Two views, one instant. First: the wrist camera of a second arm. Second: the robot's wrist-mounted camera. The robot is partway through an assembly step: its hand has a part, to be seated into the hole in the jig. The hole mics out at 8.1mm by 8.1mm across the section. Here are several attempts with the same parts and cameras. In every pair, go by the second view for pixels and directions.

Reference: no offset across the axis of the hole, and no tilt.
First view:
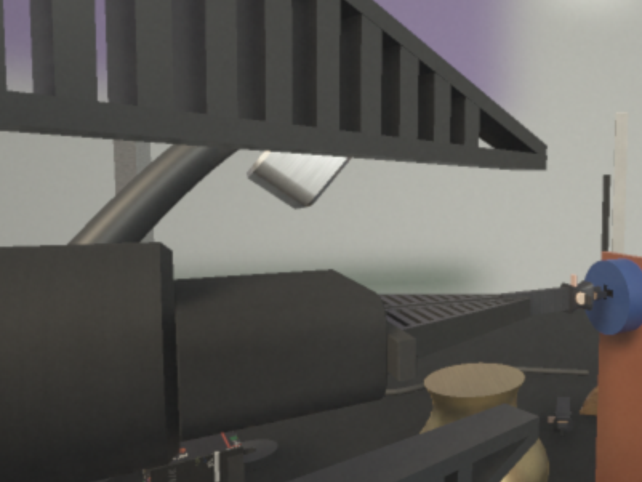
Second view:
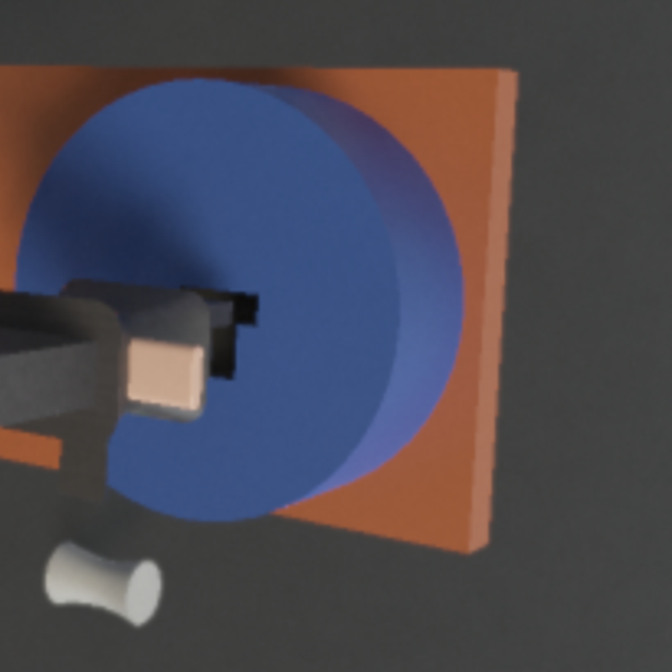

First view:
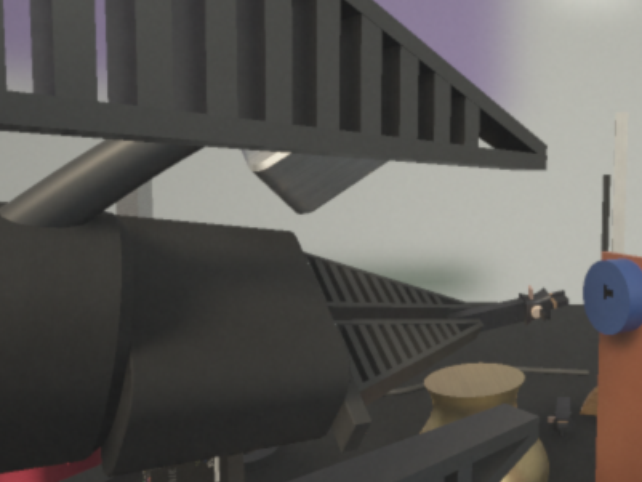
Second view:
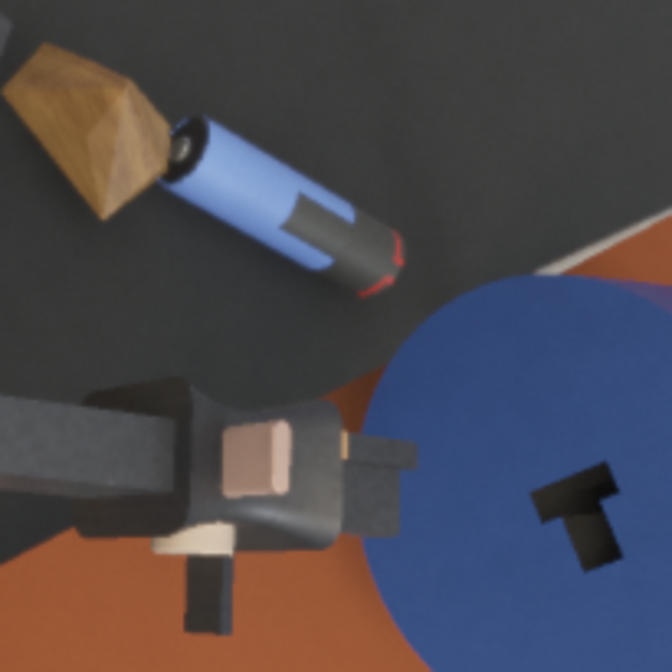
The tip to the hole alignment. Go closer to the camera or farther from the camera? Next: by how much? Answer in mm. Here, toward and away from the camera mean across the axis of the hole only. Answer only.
Closer, 2.6 mm

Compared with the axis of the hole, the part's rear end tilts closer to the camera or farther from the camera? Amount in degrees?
Farther, 11 degrees

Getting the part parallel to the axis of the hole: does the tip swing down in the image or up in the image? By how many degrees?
Up, 9 degrees

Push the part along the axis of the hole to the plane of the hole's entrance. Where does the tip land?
(551, 479)

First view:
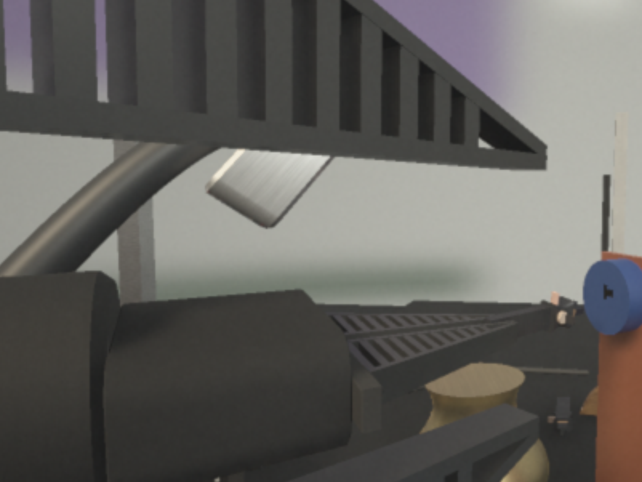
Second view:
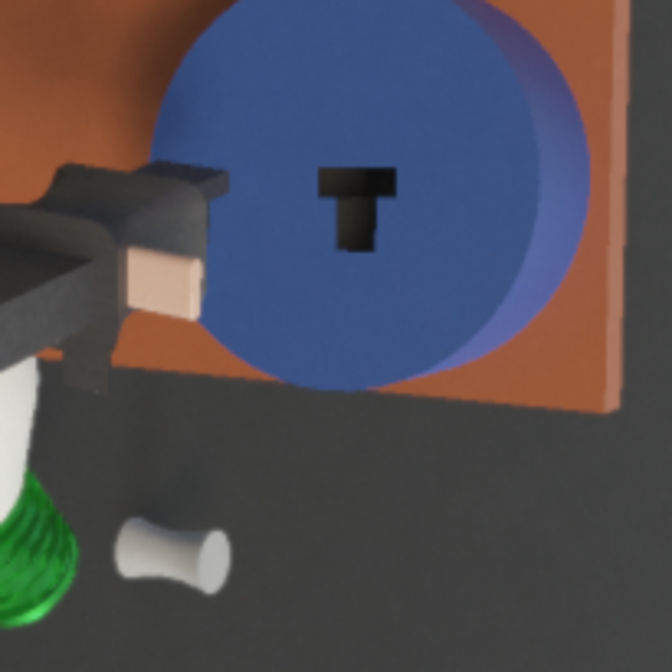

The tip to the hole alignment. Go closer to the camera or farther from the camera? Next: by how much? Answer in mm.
Closer, 6.6 mm

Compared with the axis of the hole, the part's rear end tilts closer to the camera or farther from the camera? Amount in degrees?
Farther, 1 degree

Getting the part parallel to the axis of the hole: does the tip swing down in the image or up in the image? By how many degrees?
Down, 13 degrees

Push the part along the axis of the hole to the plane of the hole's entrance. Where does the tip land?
(292, 199)

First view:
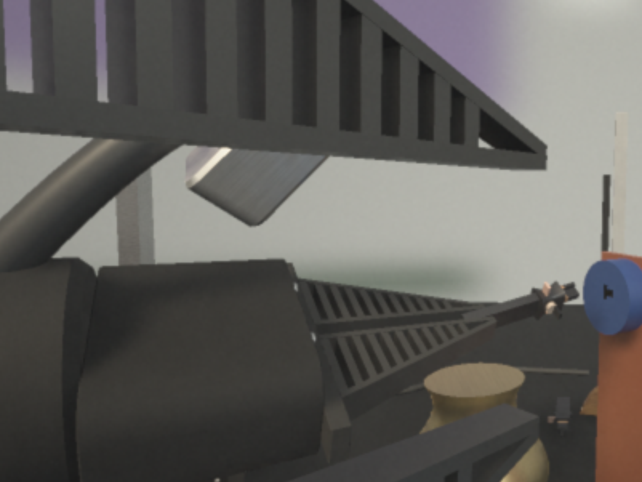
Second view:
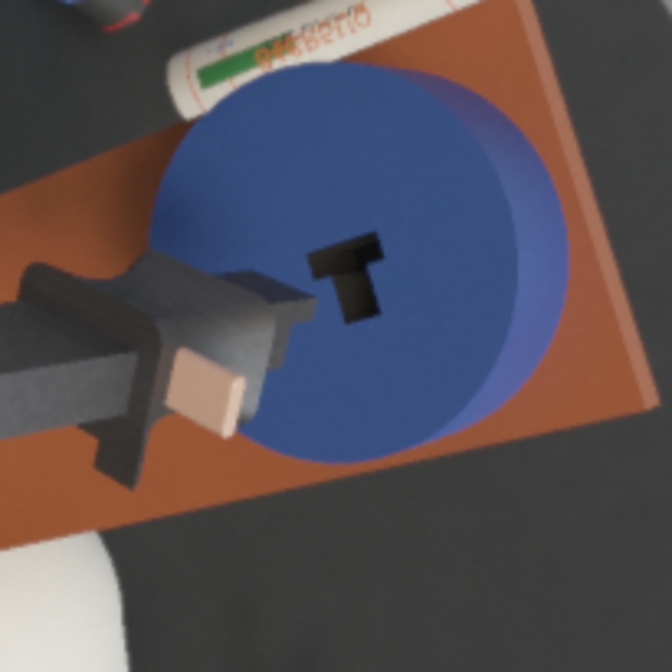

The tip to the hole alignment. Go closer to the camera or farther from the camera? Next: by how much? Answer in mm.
Farther, 4.1 mm

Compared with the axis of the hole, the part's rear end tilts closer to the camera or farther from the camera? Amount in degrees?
Farther, 10 degrees

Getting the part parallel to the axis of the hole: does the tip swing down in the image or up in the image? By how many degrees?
0 degrees

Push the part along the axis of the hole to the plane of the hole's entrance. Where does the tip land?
(394, 302)

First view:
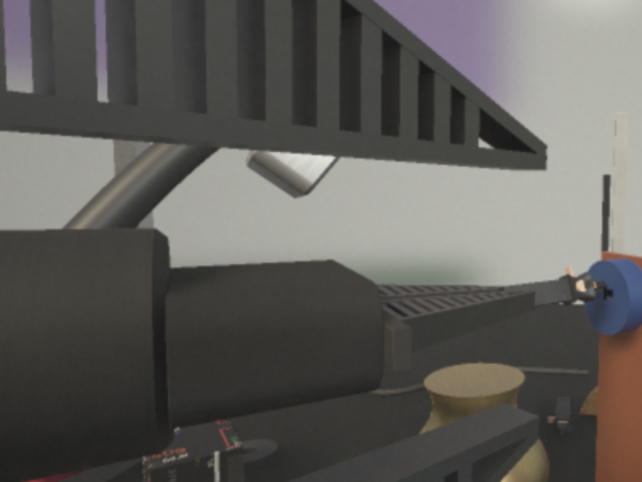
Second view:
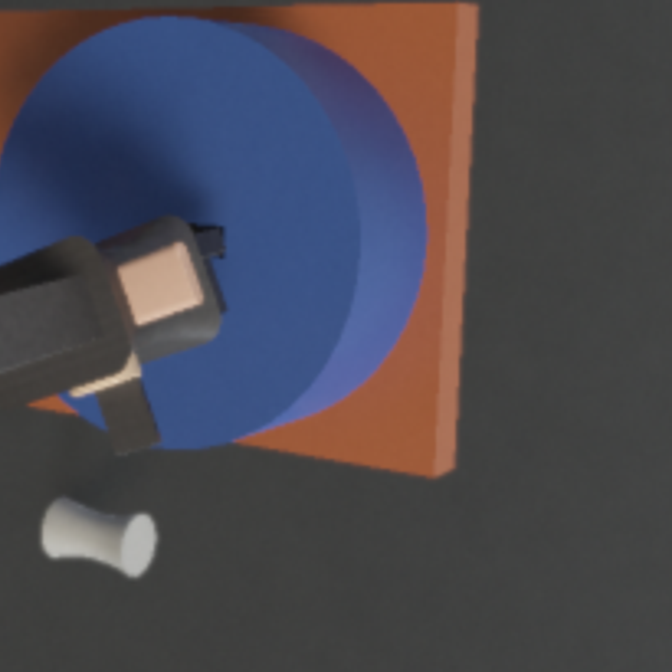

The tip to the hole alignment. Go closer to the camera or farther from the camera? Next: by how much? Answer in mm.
Farther, 4.5 mm

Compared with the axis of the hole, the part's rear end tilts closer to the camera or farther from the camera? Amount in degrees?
Farther, 1 degree

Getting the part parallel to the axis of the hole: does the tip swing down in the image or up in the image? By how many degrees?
Down, 4 degrees

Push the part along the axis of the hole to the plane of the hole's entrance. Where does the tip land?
(229, 273)

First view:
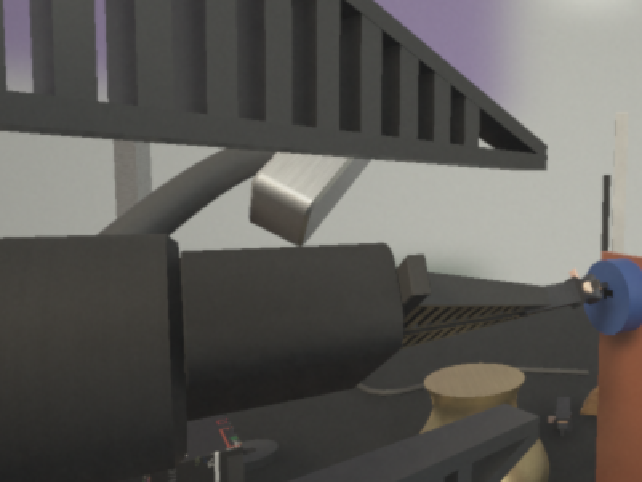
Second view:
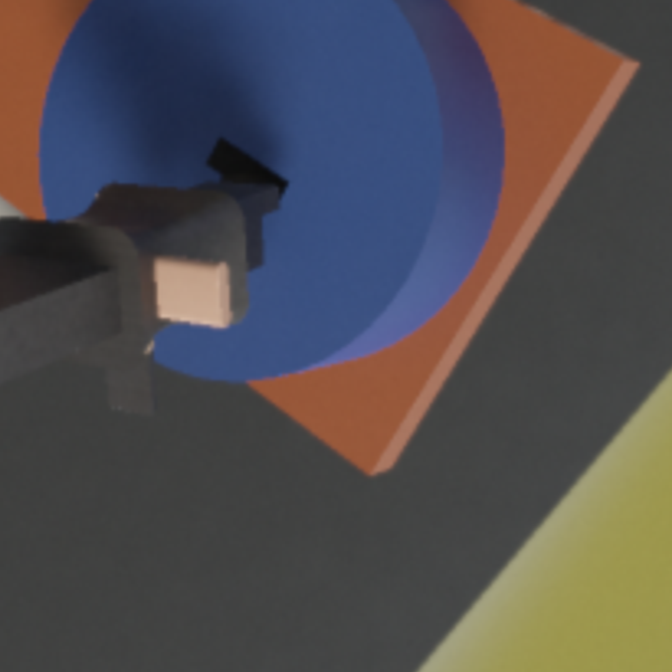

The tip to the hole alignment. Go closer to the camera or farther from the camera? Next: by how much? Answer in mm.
Farther, 3.1 mm

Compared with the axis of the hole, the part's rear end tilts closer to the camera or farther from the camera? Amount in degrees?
Farther, 8 degrees

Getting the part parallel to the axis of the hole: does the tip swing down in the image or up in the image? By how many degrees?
Down, 10 degrees

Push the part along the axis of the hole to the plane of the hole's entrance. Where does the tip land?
(266, 222)
